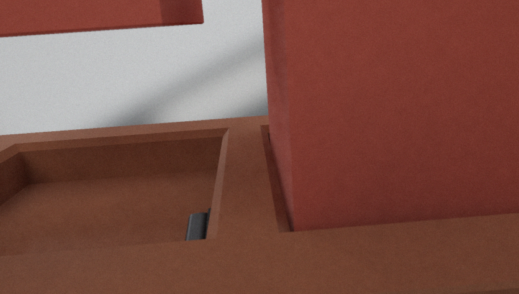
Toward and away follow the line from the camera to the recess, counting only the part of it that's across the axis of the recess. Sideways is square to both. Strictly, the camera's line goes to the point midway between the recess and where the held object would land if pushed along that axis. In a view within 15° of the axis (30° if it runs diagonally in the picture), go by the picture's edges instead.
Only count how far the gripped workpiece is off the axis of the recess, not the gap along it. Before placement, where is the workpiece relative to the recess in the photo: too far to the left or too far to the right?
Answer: It's too far to the left.
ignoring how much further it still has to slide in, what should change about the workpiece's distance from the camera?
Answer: make it farther
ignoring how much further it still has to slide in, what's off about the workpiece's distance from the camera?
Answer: it's too close
